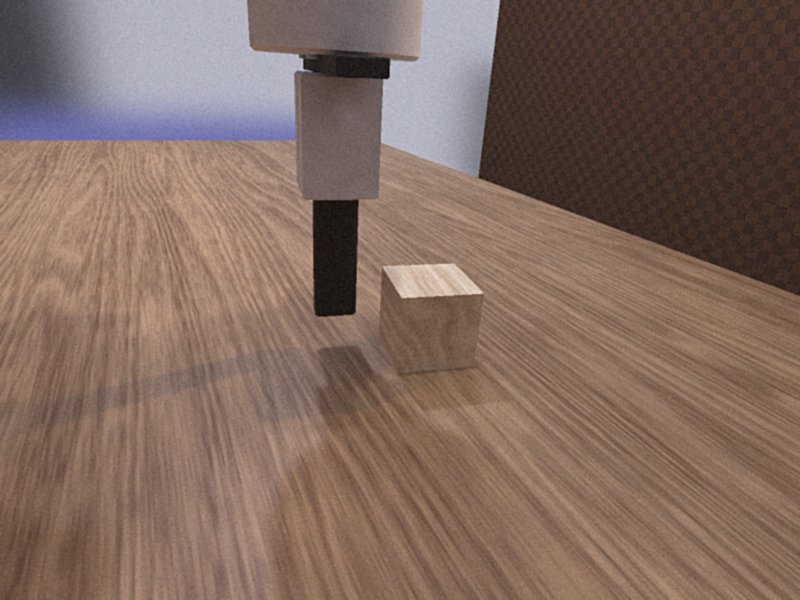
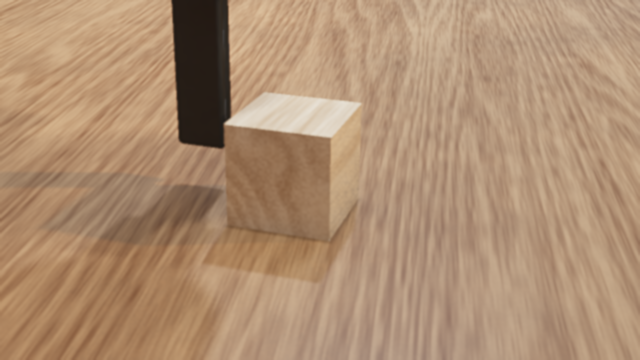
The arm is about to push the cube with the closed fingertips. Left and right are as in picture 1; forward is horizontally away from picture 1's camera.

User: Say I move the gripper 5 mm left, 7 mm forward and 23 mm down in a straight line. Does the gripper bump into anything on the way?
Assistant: Yes
